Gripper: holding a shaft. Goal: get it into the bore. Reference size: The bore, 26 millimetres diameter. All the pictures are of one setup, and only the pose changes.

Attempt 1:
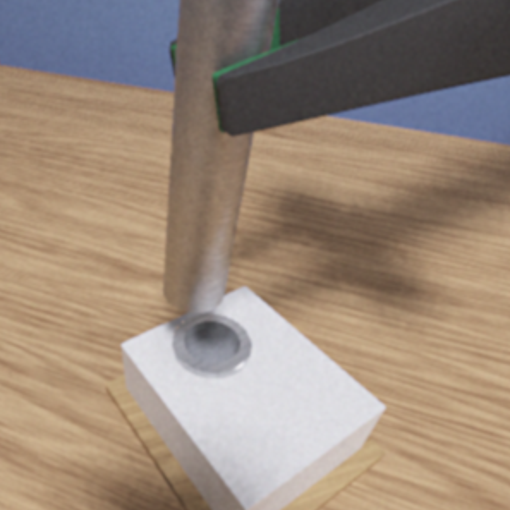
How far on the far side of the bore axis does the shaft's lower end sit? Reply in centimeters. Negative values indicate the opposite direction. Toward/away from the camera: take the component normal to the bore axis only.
0.03

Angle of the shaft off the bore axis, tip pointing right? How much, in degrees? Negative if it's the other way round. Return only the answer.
-2.9
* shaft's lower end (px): (193, 291)
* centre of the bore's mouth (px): (212, 341)
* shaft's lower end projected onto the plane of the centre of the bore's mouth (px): (191, 338)

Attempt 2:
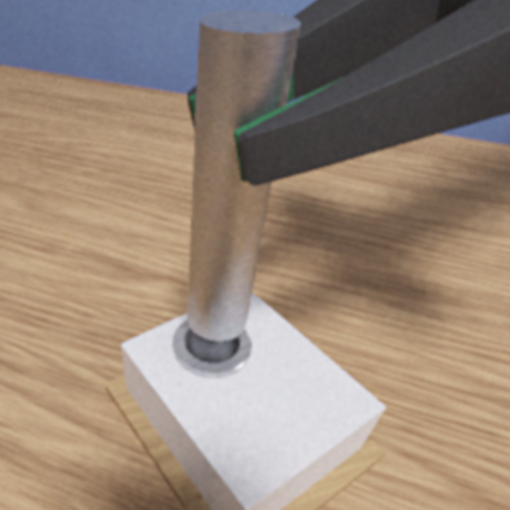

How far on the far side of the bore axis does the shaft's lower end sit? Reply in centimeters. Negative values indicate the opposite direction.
-0.25

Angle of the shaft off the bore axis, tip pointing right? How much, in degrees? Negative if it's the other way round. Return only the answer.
0.0
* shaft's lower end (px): (216, 318)
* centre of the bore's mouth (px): (212, 341)
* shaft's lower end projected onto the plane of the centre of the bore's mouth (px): (213, 345)

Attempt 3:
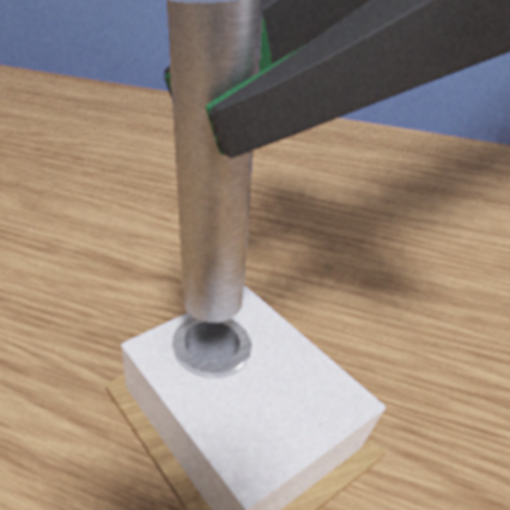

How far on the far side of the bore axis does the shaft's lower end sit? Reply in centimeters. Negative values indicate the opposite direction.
0.32

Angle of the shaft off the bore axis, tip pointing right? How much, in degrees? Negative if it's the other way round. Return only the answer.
3.9
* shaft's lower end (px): (213, 301)
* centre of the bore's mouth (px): (212, 341)
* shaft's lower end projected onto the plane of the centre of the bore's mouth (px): (209, 335)

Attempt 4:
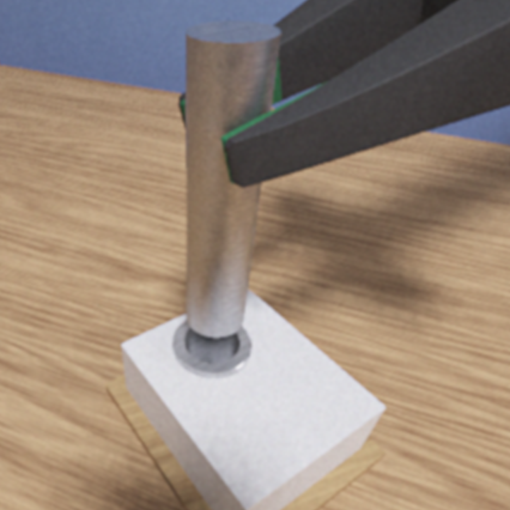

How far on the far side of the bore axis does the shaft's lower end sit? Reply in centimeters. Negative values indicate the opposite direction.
0.24

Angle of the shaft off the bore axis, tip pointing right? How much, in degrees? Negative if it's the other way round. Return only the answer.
1.7
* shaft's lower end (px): (215, 315)
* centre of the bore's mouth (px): (212, 341)
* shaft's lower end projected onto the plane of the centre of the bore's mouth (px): (212, 337)

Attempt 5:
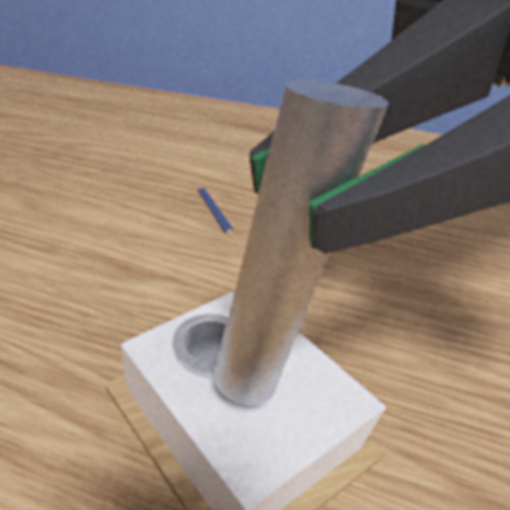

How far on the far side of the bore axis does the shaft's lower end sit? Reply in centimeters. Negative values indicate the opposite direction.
-2.38

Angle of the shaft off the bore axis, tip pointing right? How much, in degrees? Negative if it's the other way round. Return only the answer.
-4.8
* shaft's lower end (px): (245, 380)
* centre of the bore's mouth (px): (212, 341)
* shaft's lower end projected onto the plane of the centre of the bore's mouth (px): (243, 389)

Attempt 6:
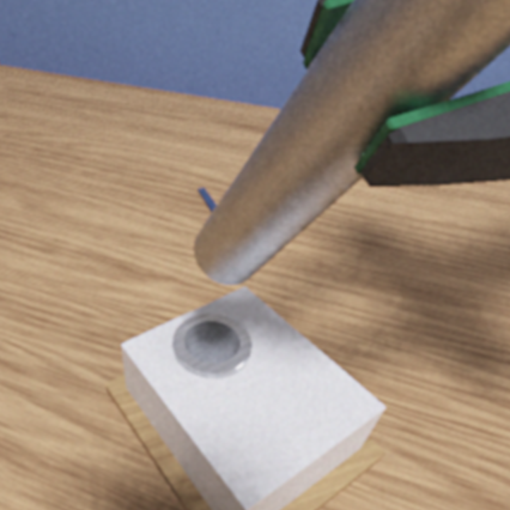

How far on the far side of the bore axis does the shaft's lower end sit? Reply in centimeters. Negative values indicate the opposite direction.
-0.27

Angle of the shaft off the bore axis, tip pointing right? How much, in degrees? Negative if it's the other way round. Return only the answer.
-18.6
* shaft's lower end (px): (226, 253)
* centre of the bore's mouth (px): (212, 341)
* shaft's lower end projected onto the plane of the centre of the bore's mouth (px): (215, 346)

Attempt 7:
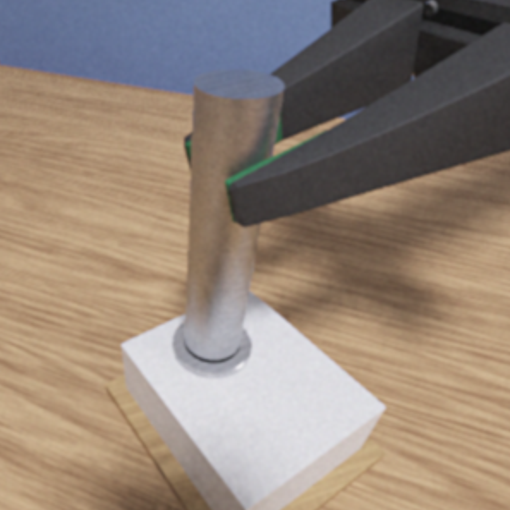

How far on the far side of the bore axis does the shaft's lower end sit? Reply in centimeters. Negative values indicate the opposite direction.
0.00

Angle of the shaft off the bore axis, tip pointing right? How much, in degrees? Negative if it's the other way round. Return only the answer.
0.0
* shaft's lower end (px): (212, 337)
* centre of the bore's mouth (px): (212, 341)
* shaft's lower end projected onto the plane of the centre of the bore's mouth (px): (212, 341)

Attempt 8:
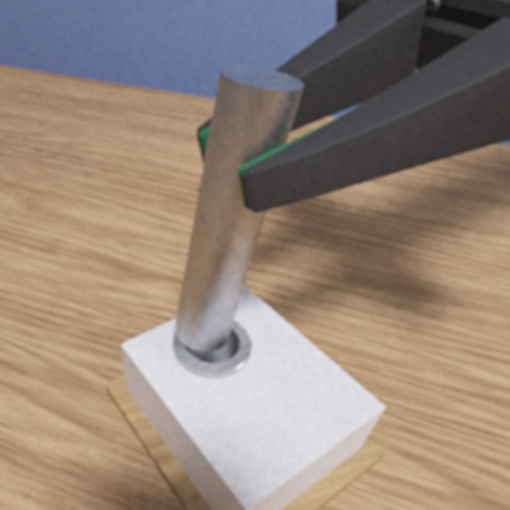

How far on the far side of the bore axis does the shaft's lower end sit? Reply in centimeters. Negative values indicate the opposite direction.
0.42

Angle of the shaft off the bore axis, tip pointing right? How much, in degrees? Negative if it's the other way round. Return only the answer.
-6.4
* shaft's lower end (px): (201, 330)
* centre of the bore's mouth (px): (212, 341)
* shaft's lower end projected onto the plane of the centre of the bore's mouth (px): (201, 333)
